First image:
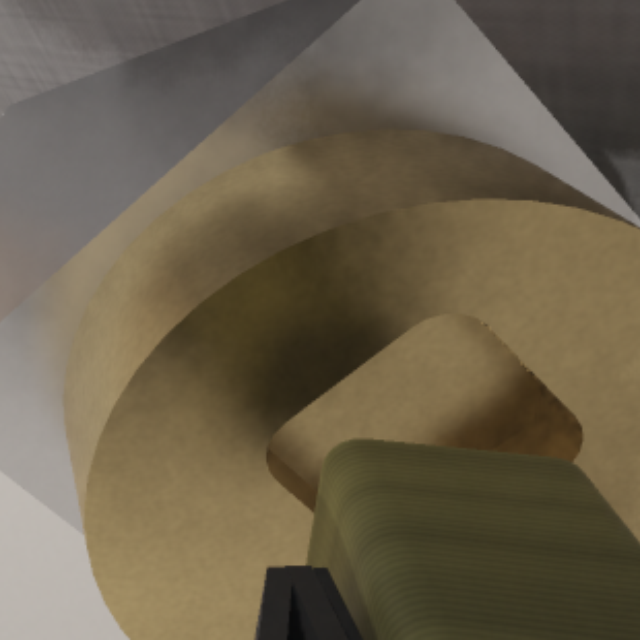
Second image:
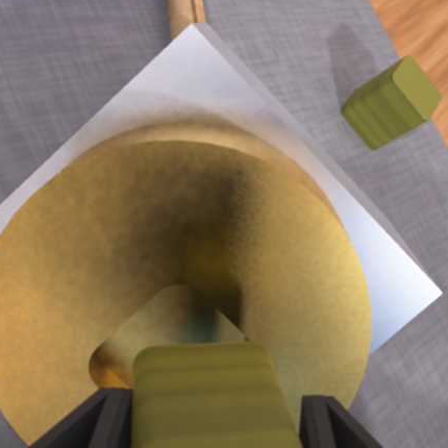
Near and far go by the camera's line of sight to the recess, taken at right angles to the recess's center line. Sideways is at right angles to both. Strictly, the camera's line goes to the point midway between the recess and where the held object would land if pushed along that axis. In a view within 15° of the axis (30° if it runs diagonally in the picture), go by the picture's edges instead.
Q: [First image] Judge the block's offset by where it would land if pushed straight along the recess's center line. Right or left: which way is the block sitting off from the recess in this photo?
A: left

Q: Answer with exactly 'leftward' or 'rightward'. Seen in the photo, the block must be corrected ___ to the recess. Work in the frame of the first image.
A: rightward

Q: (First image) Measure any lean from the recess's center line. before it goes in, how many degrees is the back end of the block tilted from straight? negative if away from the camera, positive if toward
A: +8°

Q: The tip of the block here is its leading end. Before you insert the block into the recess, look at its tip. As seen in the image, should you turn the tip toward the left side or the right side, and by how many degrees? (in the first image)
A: The left side, 6 degrees

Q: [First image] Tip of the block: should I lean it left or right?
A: Left.

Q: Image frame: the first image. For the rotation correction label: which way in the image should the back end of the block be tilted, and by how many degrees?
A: Right, 6°
